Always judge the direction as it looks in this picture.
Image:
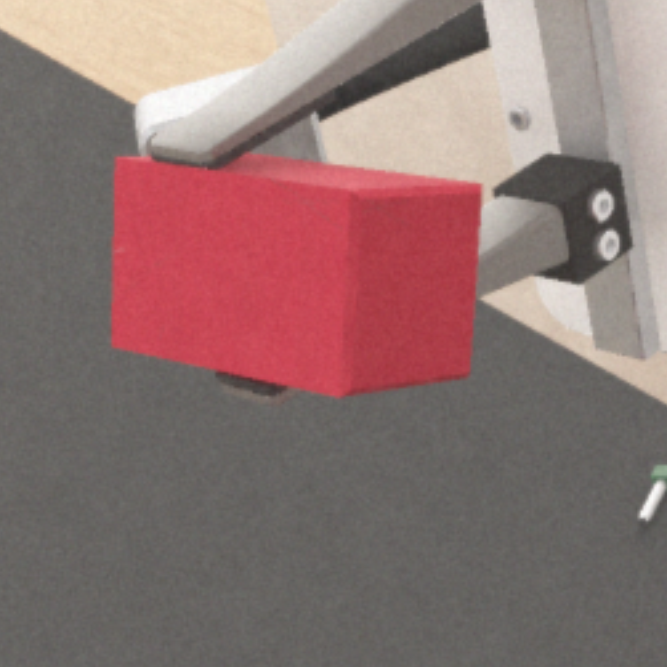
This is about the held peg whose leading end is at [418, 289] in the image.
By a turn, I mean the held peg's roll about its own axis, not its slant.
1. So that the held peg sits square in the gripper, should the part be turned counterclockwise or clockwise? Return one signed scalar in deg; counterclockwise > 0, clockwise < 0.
23.6
